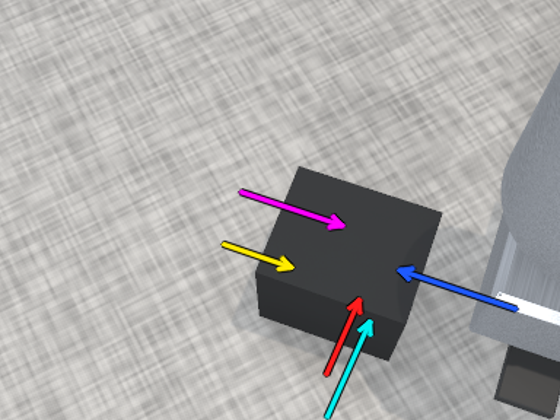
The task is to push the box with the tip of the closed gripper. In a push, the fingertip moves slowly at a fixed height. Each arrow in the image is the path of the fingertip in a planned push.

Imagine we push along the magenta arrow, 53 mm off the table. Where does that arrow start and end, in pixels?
From (241, 192) to (342, 225)

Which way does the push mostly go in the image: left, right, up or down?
right

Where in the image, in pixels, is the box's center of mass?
(345, 267)

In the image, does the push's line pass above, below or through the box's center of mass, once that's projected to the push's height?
Above it

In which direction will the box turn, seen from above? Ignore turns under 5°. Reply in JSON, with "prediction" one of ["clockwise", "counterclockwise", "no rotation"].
{"prediction": "clockwise"}
